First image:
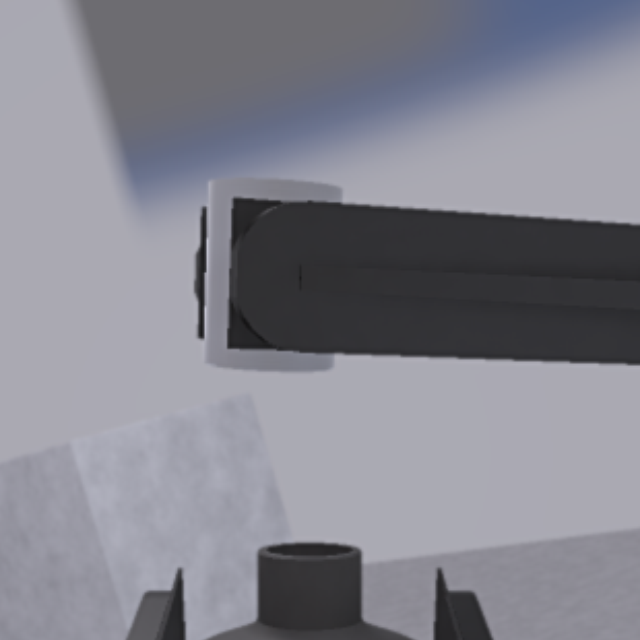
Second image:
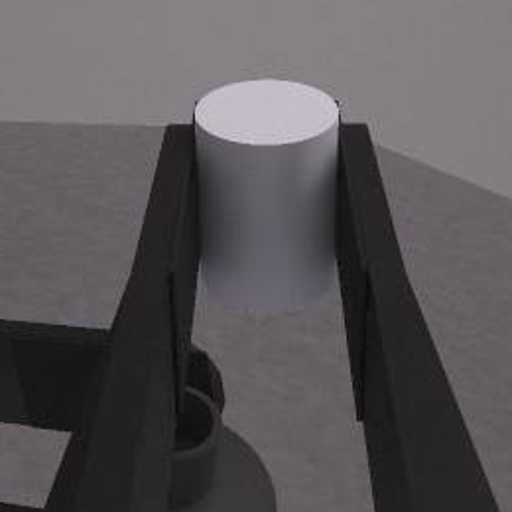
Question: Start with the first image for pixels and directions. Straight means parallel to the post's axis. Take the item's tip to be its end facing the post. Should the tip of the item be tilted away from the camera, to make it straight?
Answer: No
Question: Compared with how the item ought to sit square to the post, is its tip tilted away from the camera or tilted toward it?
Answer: Away from the camera
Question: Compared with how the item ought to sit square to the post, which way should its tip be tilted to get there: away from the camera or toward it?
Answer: Toward it
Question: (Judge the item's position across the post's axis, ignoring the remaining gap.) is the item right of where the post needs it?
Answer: no
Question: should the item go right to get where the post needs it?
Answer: yes
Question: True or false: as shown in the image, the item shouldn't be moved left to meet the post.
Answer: True
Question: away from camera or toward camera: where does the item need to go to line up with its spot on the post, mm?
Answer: toward camera, 9 mm
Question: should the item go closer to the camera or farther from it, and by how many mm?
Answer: closer to the camera, 9 mm
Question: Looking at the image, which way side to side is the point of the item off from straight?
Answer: Left
